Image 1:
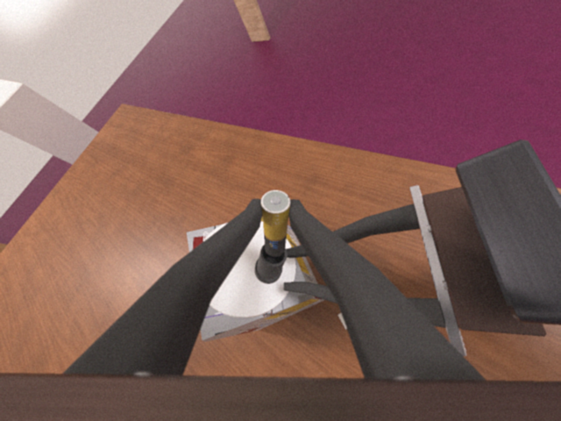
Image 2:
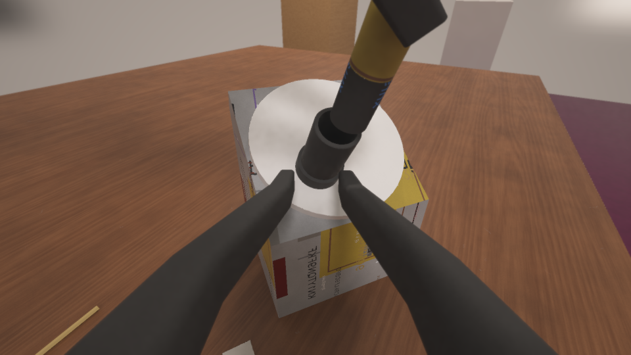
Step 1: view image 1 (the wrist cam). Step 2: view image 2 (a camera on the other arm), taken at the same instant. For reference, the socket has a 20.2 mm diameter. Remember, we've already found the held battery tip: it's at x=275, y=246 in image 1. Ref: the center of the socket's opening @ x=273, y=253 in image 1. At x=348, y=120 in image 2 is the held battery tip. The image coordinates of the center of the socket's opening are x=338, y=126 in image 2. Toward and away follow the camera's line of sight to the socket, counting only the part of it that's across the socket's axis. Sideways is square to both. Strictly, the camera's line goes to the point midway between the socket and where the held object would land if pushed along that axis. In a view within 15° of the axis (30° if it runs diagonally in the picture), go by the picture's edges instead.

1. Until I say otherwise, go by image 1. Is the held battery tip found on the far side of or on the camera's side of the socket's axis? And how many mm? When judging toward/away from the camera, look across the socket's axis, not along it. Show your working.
Image 1: tip at x=275, y=246, socket at x=273, y=253
Image 2: tip at x=348, y=120, socket at x=338, y=126
Let g be the gap along the axis, d the offset away from image 1's camera, and s the offset to the right in image 1
s ≈ -0.8 mm
In image 1 it looks 5.3 mm out along the axis: 0.43 g + 0.9 d = 5.3
In image 2 it looks 4.8 mm out along the axis: 0.65 g + 0.07 d - 0.76 s = 4.8
Solving: g = 6.1 mm, d = 3.0 mm
Answer: far side, 3.0 mm
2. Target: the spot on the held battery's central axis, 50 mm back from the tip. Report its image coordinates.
x=275, y=214
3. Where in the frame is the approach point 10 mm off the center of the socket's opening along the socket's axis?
x=275, y=248
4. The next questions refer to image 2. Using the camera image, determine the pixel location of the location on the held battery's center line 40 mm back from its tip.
x=385, y=37
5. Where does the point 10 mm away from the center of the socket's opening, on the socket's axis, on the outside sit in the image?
x=344, y=113
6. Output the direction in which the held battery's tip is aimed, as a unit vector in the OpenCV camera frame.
[-0.22, 0.55, 0.80]
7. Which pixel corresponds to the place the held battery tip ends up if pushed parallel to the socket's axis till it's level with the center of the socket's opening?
x=344, y=127
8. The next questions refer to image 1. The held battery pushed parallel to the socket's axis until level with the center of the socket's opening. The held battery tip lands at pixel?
x=274, y=249
